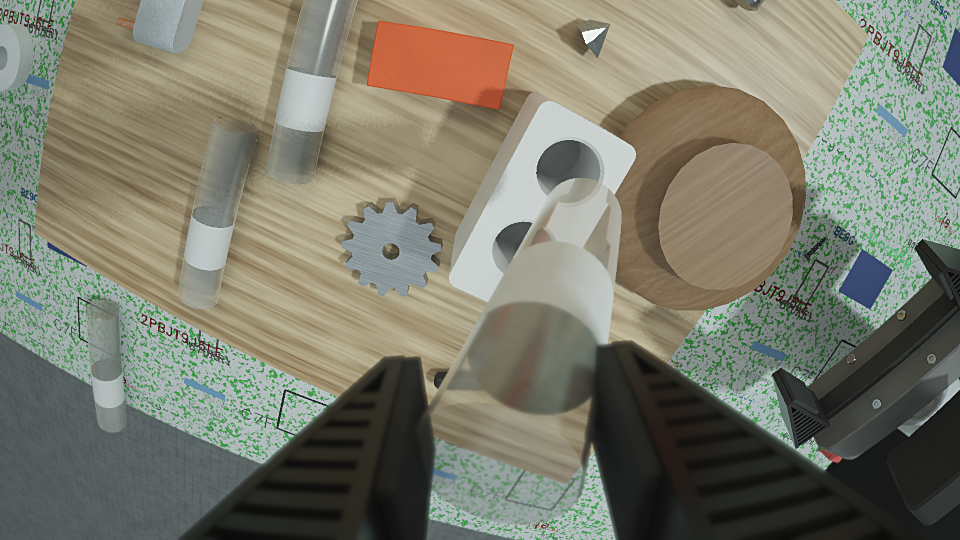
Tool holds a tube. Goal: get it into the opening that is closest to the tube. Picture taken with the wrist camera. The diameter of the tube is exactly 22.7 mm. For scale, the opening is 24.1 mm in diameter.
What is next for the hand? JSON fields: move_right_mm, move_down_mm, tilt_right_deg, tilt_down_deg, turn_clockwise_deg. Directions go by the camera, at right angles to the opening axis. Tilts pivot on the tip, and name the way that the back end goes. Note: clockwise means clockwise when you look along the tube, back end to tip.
{"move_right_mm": 3.0, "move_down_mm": -2.7, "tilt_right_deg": 16, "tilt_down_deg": -3, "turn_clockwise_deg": 0}
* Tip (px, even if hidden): (582, 215)
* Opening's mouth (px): (569, 172)
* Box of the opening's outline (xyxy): [536, 140, 600, 203]
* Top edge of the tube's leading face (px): (584, 181)
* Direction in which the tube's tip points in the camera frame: [0.28, -0.42, 0.86]
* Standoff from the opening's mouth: 43.3 mm
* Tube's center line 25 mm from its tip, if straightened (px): (601, 246)
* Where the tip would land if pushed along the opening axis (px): (560, 179)
